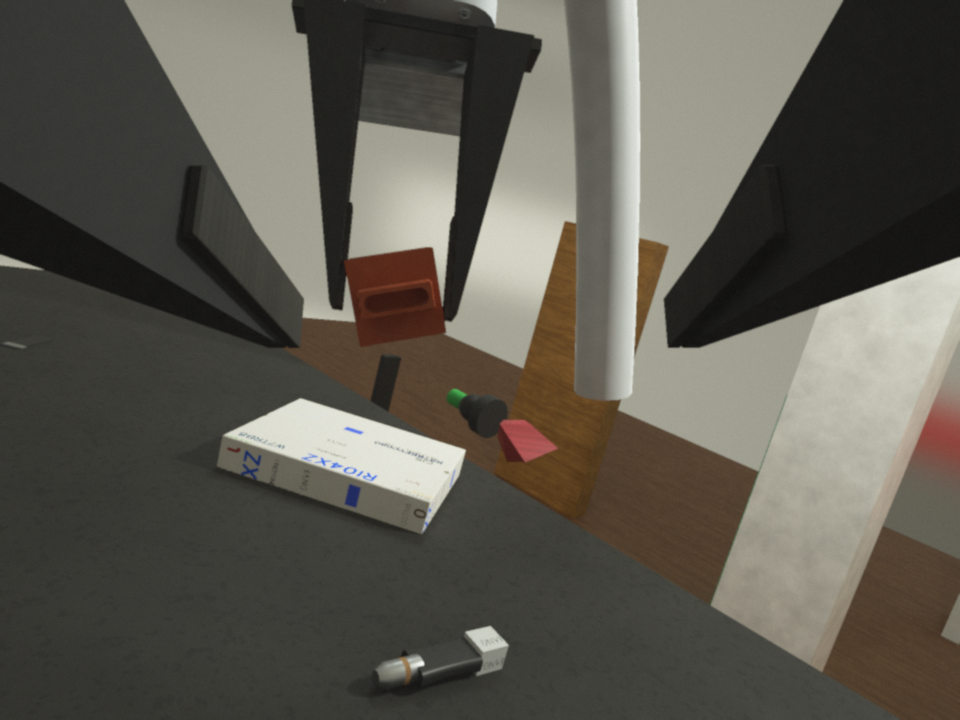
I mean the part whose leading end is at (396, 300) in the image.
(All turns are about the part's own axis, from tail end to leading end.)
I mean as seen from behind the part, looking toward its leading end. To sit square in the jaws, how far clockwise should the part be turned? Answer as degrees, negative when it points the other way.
-15

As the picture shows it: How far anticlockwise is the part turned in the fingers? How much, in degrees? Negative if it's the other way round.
+15

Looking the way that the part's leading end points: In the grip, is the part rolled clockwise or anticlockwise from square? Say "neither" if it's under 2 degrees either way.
clockwise
